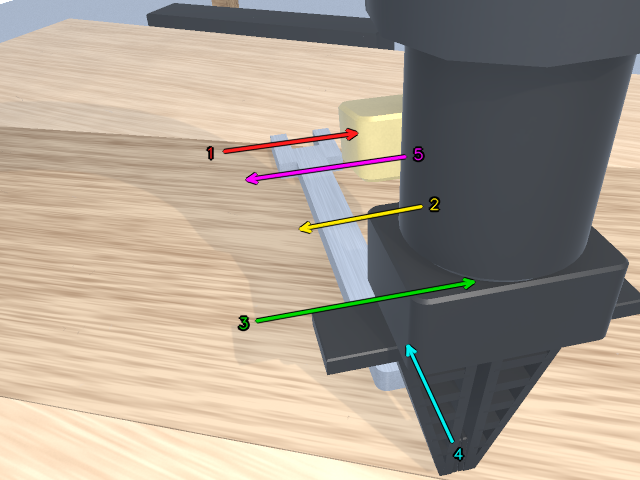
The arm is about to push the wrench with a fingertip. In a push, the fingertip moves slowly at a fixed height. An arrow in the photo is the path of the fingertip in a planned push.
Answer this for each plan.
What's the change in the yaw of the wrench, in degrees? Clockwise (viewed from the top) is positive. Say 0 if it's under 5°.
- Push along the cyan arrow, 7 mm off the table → 0
